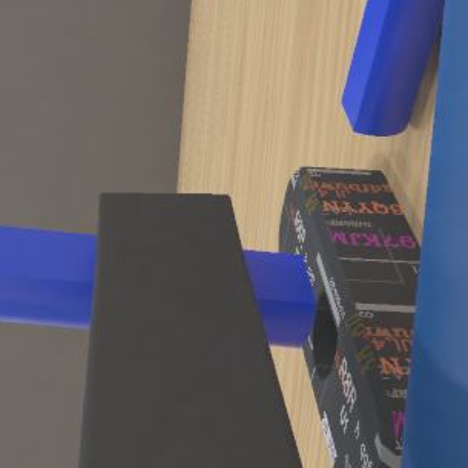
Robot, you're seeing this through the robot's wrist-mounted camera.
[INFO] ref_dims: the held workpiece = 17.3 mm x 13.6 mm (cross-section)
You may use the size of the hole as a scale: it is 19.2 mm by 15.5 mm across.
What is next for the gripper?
Tilt the held workpiece's tail end 2 degrees toward the bottom of the picture, pivoting on its leading end. Move the held workpiece 6 mm toward the bottom of the picture and 24 mm to the far side. Then slide it straight in.
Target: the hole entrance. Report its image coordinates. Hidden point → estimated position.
(323, 333)
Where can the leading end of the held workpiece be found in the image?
(302, 300)
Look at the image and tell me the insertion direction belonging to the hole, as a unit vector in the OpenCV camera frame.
[1.00, 0.05, 0.01]
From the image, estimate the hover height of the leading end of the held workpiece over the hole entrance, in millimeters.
11
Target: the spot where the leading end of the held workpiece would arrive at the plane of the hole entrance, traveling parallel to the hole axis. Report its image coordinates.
(362, 303)
